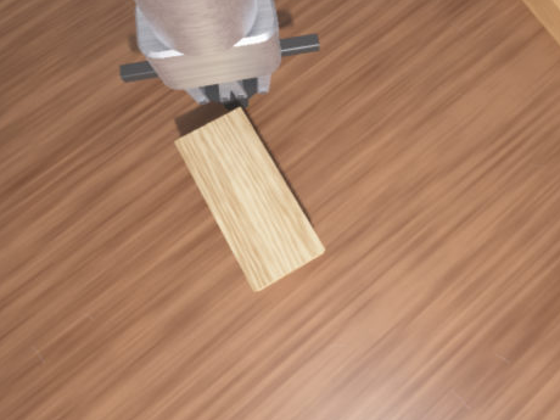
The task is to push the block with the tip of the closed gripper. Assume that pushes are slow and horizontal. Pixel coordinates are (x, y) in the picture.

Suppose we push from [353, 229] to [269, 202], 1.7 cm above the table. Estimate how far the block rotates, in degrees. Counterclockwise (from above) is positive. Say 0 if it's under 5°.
-20
